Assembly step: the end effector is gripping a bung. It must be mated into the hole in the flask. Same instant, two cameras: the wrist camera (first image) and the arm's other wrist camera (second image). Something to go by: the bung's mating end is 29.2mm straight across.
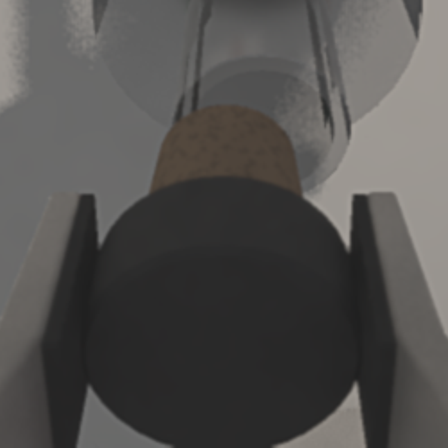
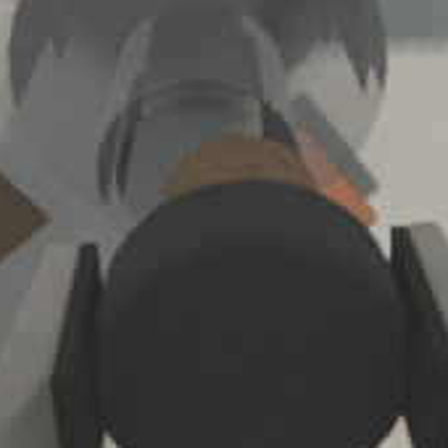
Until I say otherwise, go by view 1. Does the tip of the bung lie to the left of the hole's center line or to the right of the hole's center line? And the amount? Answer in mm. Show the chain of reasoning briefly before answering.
Tip at (226, 162), hole at (261, 132)
Gap along the axis ≈ 10.5 mm
Pushed straight in, it lands at (227, 128)
Its miss has a component of 33.8 px to the left
Scale that way ≈ 4.92 px/mm
Offset = 33.8 / 4.92 = 6.9 mm
So: 6.9 mm left

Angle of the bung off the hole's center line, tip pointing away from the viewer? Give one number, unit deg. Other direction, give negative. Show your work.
If it were straight, the bung would be seen about 38° from end-on
It's seen about 38° from end-on
Its tail end leans 38 - 38 = 0°
So: 0
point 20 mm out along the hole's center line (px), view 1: (263, 200)
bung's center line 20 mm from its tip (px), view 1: (224, 238)
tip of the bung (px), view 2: (240, 205)
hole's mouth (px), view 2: (199, 173)
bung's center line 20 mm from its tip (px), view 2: (246, 273)
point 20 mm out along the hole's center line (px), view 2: (199, 233)
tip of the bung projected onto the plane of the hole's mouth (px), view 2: (238, 176)
